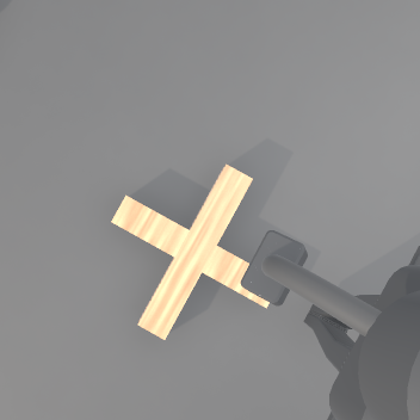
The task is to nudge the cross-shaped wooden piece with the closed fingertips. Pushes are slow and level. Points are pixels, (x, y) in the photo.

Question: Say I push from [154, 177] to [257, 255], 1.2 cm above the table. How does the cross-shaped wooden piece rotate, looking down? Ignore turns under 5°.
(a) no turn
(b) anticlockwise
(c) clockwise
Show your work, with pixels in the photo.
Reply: In the photo, it goes mostly right.
The center of mass is at [194, 251].
The push's line passes above the center of mass.
Pushing right, above the center of mass, turns it clockwise.
Answer: c
